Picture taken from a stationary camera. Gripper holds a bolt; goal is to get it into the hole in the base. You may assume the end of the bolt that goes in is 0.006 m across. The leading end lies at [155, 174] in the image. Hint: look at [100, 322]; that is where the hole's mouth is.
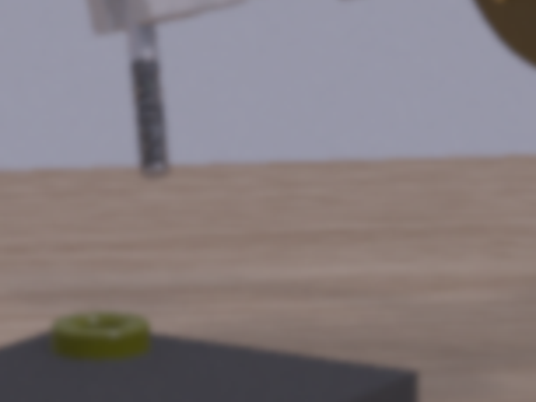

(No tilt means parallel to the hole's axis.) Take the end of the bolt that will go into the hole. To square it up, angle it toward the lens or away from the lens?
Away from the lens
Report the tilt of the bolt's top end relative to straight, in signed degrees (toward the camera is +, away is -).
-32°
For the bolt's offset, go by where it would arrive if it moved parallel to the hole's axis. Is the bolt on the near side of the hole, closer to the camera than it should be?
No
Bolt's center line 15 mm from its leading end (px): [148, 102]
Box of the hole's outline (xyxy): [75, 316, 125, 327]
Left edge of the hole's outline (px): [75, 322]
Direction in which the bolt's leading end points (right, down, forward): [0.09, 0.95, -0.31]
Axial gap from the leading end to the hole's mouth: 5.0 mm
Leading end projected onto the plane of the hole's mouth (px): [156, 200]
